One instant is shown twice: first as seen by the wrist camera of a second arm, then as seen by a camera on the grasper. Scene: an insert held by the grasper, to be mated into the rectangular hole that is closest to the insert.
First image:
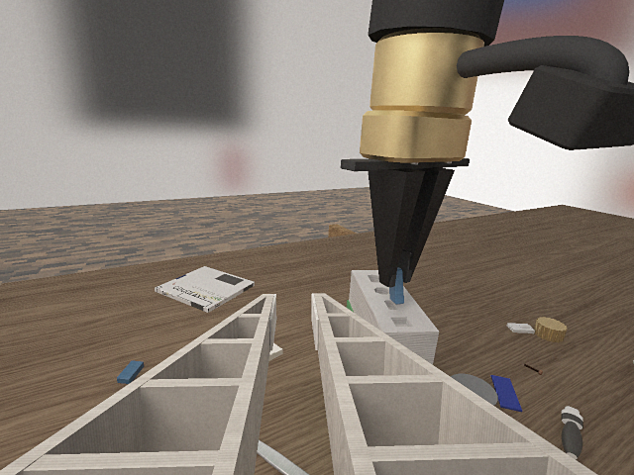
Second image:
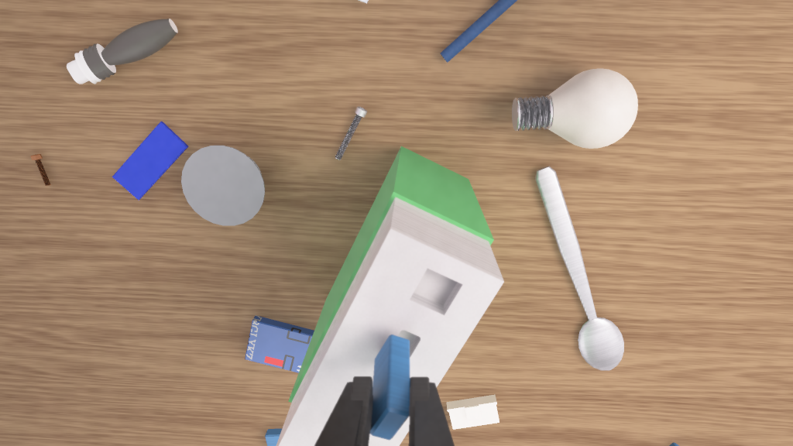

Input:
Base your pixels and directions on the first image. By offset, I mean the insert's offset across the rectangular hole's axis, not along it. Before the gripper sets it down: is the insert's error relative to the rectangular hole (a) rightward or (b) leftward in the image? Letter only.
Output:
a
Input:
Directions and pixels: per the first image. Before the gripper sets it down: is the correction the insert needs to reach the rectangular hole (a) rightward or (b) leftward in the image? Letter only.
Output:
b
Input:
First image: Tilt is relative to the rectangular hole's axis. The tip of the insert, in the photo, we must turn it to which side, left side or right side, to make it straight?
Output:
left
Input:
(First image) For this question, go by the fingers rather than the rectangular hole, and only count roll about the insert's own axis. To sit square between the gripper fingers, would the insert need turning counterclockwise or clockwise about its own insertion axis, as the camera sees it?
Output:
Counterclockwise
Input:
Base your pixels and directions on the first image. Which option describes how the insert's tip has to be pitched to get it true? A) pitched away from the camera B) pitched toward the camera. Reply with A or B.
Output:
A
